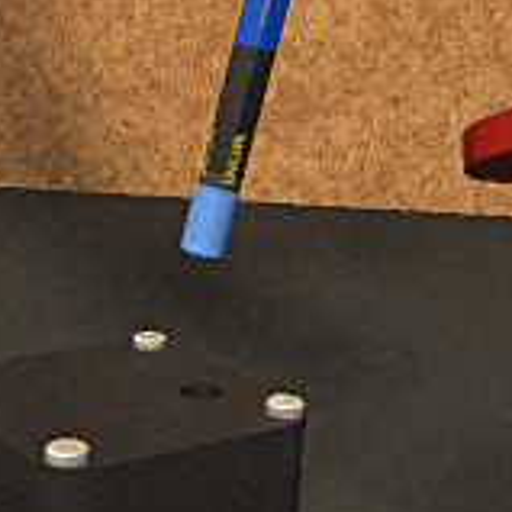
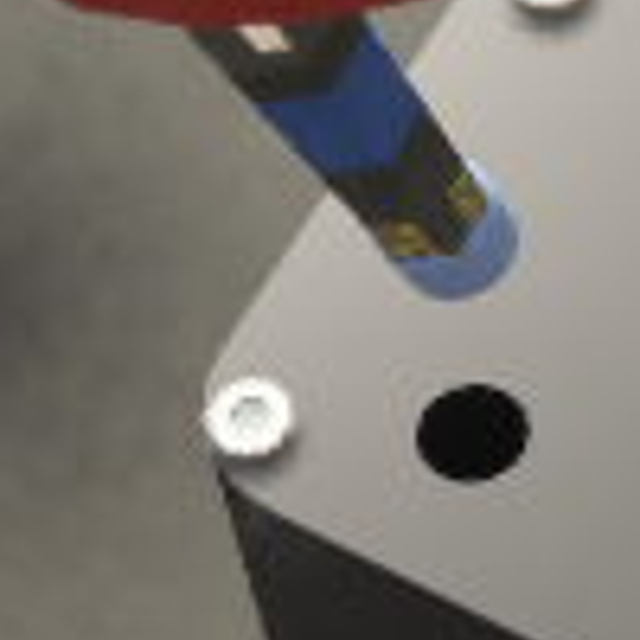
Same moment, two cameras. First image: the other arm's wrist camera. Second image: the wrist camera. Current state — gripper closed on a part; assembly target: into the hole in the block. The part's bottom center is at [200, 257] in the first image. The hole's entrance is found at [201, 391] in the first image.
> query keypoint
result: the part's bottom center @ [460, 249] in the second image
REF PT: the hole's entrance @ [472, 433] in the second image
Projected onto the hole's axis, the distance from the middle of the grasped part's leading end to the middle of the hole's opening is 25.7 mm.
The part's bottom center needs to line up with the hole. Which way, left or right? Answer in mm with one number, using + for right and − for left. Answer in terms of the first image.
1.1
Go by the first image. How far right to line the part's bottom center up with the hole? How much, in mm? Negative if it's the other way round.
1.1
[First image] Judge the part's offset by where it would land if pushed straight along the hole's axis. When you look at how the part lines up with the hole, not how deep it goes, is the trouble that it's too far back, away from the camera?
No
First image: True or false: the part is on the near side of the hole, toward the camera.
True
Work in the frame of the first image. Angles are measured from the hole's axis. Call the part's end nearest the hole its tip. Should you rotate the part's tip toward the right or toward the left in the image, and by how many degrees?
Toward the right, 11.9°
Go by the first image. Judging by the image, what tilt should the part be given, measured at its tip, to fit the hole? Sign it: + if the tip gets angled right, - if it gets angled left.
11.9°
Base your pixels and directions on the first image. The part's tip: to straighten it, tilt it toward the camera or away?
Away, by 3.3°.
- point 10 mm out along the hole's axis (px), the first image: [203, 338]
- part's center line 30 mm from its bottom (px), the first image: [247, 76]
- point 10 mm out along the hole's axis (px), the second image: [473, 392]
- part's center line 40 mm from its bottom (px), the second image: [331, 86]
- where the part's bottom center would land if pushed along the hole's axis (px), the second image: [457, 371]
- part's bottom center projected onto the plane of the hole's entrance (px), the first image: [194, 401]
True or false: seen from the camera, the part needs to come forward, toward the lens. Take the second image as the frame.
True
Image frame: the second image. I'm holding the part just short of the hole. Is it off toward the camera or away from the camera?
It's off away from the camera.
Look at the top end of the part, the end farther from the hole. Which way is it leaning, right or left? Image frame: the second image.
Left
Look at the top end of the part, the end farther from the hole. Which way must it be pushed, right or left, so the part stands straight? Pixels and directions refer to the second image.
Right
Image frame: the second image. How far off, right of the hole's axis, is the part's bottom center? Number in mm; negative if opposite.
-1.2
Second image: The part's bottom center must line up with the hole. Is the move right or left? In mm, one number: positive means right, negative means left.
1.2
